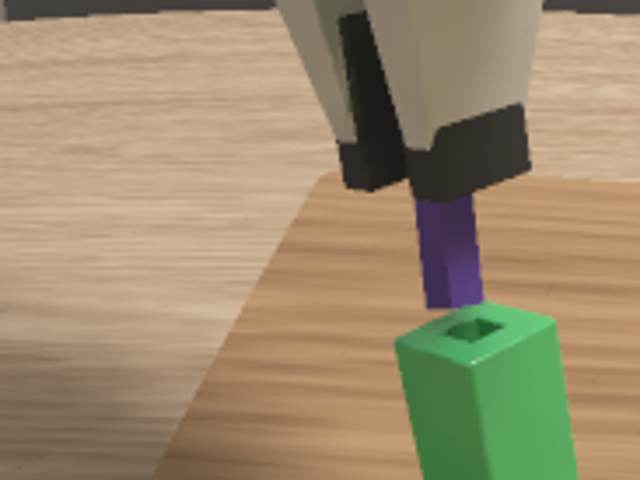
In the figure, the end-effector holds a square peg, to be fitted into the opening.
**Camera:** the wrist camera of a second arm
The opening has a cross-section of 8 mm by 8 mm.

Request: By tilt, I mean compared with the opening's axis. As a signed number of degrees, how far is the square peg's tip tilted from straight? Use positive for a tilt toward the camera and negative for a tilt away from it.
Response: +15°
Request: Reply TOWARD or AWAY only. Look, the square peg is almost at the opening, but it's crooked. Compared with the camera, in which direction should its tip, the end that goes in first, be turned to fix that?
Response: AWAY
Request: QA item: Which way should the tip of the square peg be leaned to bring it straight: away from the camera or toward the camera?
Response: The tip should be leaned 15° away from the camera.
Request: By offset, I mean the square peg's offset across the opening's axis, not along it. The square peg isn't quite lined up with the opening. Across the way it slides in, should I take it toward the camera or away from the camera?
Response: toward
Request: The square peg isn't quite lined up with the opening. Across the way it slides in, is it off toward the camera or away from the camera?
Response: away
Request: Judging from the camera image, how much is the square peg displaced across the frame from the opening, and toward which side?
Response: 2.5 mm toward the left
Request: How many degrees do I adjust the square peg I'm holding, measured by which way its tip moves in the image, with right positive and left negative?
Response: 3°
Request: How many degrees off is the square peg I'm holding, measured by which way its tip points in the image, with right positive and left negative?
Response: -3°
